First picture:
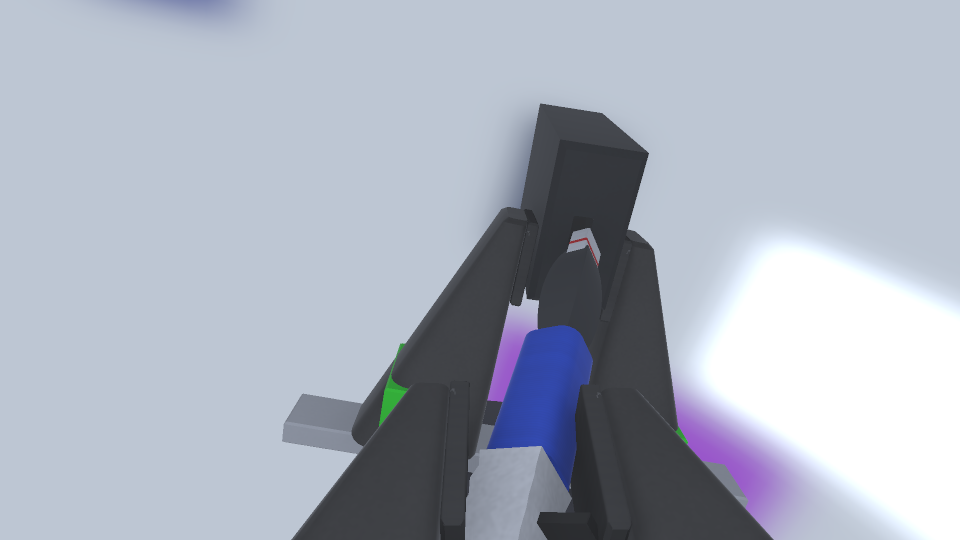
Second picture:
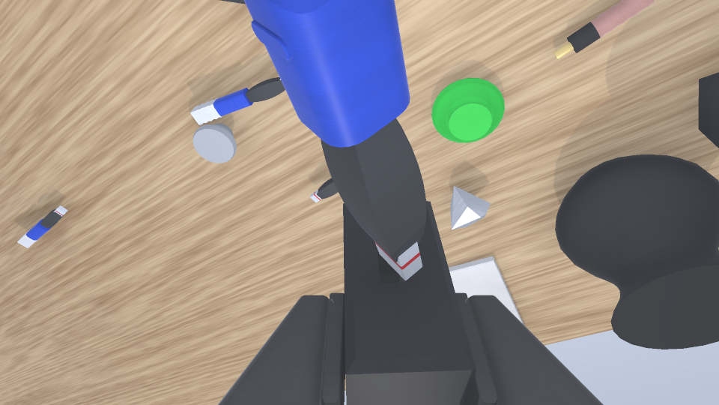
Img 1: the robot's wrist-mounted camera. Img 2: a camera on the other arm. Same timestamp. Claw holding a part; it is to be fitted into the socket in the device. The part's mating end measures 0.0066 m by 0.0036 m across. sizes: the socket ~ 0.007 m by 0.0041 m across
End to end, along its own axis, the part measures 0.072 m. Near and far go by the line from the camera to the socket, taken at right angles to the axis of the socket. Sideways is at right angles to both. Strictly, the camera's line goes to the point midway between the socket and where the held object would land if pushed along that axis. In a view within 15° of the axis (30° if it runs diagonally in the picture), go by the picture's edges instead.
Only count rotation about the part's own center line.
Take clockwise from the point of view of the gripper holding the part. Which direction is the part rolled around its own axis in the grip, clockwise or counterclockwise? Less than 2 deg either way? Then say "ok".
Counterclockwise

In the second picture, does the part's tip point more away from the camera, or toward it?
Away

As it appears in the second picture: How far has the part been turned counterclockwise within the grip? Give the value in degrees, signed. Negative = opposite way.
28

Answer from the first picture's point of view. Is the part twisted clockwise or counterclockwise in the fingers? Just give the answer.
Counterclockwise

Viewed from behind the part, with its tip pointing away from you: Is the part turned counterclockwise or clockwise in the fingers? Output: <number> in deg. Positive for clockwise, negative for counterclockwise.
-28
